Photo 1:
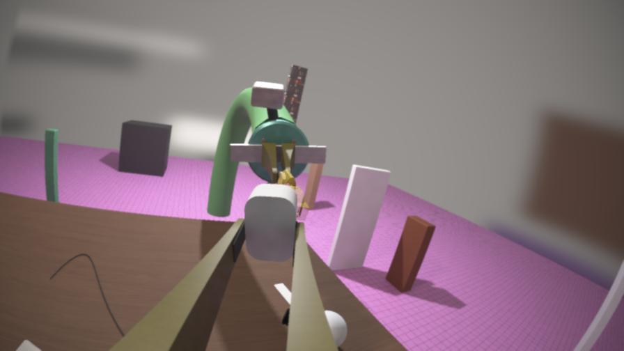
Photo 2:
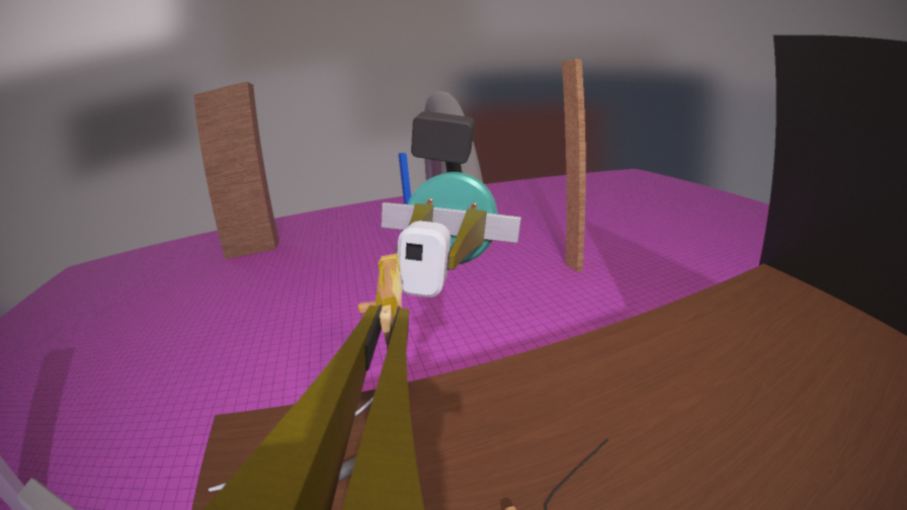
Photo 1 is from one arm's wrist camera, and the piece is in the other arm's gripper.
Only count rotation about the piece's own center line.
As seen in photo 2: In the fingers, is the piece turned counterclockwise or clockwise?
counterclockwise
